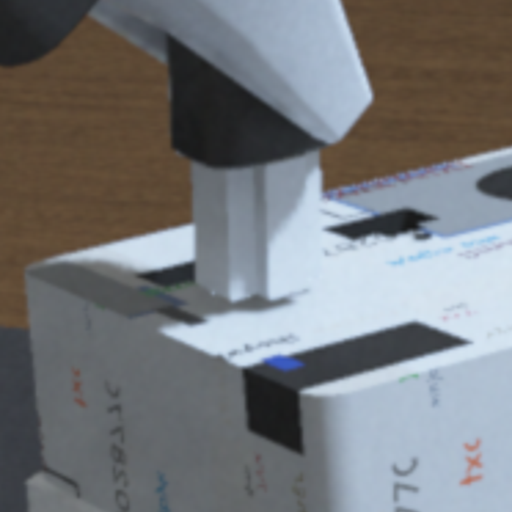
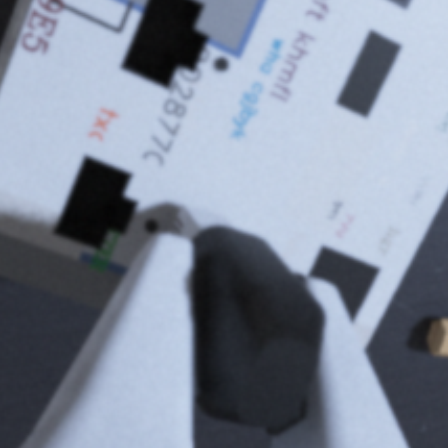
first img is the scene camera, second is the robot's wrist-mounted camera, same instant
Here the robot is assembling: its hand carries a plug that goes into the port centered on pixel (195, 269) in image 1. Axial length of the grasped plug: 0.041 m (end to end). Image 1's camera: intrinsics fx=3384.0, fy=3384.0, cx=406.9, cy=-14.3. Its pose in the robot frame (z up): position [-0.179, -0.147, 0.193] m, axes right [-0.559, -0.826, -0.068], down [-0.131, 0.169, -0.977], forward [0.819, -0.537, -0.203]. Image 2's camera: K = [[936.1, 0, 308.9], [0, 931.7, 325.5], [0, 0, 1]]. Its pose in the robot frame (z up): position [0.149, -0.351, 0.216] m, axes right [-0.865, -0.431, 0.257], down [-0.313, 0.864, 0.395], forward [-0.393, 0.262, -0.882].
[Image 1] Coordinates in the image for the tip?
(259, 281)
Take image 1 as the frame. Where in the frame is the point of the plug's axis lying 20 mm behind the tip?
(253, 99)
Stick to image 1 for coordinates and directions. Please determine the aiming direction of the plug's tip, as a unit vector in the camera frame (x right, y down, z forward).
[0.02, 0.96, 0.28]
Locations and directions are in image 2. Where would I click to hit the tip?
(189, 247)
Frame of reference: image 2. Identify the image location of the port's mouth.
(92, 203)
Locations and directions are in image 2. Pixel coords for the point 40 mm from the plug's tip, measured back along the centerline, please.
(276, 381)
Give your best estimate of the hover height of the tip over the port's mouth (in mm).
1.8 mm
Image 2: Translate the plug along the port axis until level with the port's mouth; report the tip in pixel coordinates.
(187, 243)
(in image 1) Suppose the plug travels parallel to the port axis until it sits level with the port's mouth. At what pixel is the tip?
(260, 297)
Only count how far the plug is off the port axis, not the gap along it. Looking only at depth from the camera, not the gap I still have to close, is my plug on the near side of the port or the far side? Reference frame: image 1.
It's on the near side.
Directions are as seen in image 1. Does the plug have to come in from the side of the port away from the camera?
No
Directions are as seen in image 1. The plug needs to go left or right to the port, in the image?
Left
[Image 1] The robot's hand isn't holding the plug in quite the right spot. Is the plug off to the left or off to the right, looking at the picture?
It's off to the right.
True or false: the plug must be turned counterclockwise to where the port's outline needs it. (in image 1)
False
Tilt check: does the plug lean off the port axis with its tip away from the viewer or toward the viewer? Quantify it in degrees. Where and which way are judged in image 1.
away, 5°
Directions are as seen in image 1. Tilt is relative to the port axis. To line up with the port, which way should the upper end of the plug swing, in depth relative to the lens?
Away from the lens
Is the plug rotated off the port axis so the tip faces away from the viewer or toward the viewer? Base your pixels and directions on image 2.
toward
